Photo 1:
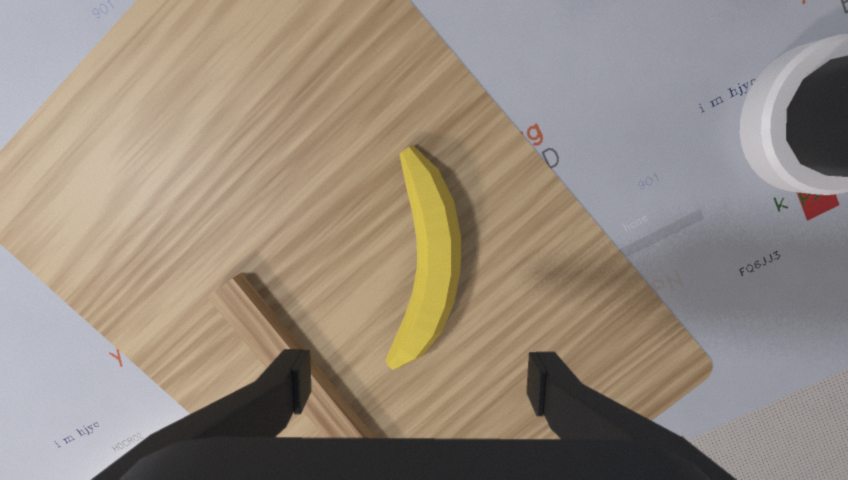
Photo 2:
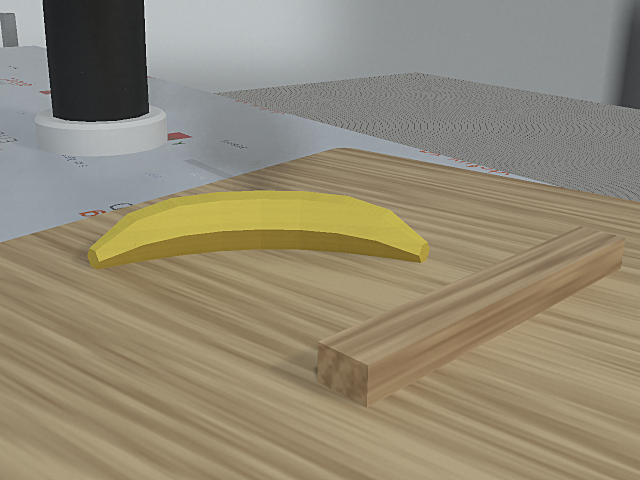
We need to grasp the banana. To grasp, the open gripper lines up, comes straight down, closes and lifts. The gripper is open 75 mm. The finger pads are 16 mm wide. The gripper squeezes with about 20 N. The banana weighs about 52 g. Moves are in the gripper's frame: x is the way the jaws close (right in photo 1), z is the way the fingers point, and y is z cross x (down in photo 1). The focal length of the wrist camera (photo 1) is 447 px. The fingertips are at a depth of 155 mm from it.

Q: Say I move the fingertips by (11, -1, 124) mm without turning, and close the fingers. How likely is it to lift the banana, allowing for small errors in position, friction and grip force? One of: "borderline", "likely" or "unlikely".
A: borderline
